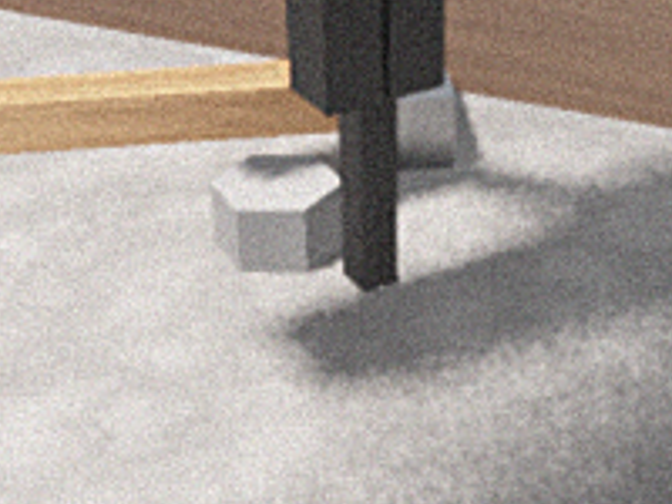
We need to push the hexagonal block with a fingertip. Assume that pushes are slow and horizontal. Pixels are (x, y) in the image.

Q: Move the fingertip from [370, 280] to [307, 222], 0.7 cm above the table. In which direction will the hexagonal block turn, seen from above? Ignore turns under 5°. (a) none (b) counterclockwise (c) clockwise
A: b
